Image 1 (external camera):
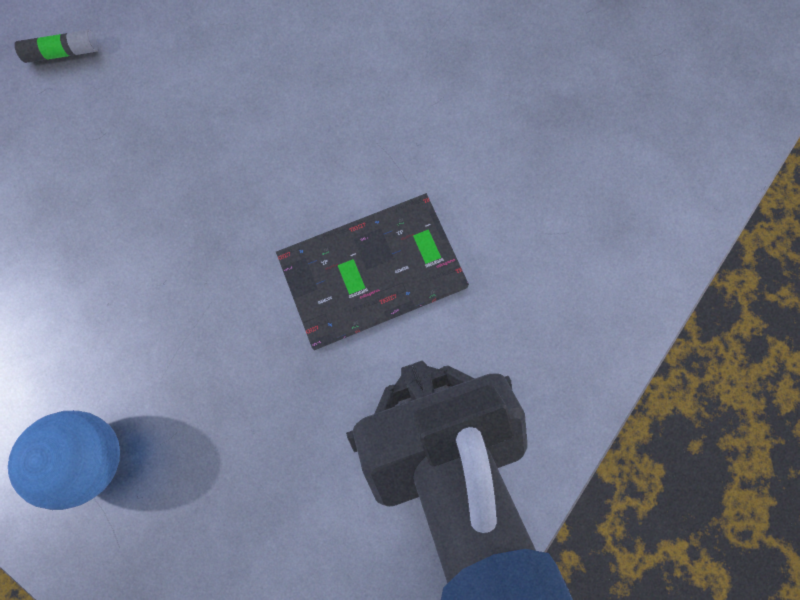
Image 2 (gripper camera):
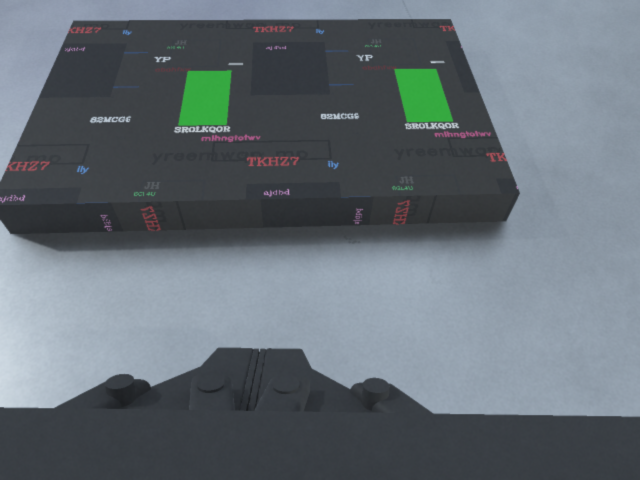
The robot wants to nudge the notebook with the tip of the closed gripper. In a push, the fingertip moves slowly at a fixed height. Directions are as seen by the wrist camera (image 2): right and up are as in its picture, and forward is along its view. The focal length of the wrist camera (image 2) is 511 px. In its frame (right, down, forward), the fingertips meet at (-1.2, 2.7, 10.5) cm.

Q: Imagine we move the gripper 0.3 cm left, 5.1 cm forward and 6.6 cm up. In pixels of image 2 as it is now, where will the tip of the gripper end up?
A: (268, 111)

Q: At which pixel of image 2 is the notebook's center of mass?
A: (265, 109)

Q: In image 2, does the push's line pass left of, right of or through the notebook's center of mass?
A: Through it

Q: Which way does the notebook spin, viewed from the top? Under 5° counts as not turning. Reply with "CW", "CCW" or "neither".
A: neither
